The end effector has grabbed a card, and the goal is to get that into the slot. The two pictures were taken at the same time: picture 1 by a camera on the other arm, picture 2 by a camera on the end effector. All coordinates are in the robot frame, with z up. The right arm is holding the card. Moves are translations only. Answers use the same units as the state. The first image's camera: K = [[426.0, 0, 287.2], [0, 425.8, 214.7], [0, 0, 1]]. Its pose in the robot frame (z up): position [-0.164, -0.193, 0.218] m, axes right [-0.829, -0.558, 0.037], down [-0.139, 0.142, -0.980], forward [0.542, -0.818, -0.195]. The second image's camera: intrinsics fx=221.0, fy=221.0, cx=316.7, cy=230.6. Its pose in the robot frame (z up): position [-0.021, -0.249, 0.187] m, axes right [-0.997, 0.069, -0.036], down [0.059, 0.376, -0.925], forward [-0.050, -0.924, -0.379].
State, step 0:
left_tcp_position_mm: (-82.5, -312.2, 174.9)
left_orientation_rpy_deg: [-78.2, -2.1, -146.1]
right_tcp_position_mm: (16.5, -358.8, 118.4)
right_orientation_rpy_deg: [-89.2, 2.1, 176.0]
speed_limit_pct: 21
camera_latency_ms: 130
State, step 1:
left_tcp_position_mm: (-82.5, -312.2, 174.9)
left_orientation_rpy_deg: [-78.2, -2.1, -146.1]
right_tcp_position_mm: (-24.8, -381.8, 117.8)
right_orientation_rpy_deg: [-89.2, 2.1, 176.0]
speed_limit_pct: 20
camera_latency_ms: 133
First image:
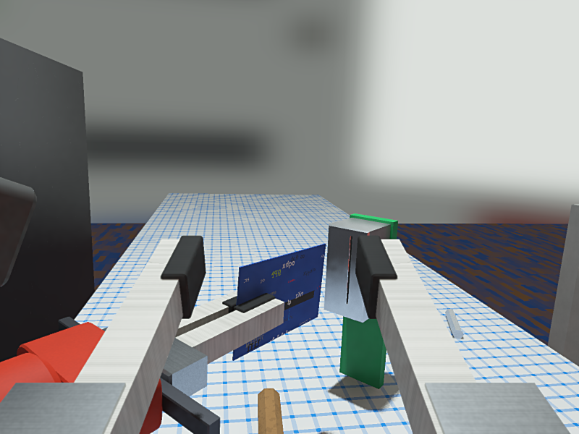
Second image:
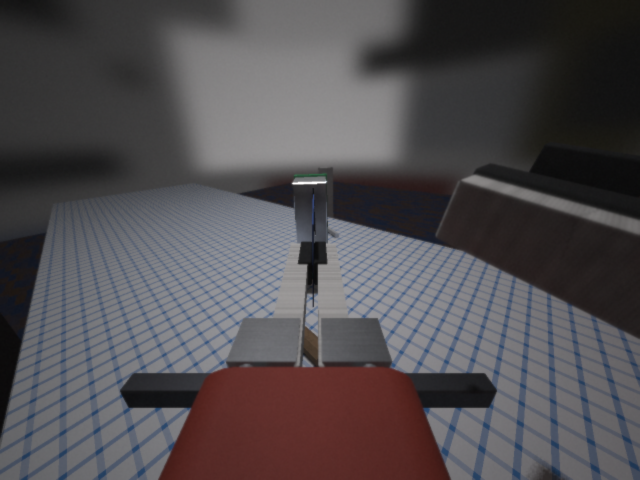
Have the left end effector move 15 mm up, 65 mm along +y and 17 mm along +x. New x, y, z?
(-65.5, -247.2, 189.9)

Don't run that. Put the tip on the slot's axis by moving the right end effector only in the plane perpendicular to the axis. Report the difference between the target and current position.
(0.1, 0.0, -2.1)
